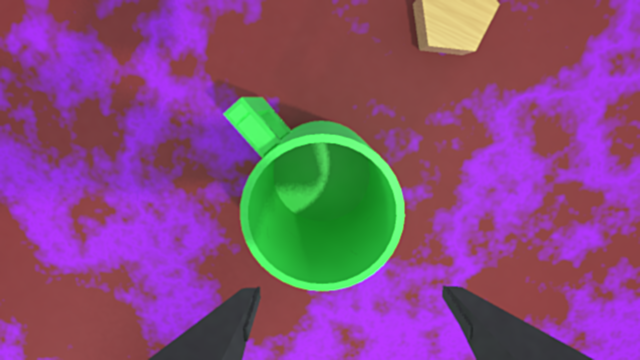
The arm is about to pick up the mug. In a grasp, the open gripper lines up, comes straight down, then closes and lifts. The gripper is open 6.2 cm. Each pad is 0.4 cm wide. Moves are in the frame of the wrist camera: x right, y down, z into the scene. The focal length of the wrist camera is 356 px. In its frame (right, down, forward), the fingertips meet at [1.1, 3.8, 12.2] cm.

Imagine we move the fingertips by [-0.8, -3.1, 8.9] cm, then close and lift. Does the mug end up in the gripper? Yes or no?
No

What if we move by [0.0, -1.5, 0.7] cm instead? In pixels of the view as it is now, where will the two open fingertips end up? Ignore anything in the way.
[264, 243] and [435, 242]

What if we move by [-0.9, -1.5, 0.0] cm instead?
[234, 249] and [415, 248]

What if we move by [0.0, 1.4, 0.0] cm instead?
[260, 333] and [441, 331]

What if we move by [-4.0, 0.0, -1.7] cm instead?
[115, 310] and [325, 308]

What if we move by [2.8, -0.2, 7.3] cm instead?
[333, 245] and [447, 245]

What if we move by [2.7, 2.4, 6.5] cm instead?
[332, 299] and [450, 298]

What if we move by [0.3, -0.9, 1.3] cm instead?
[273, 256] and [437, 255]
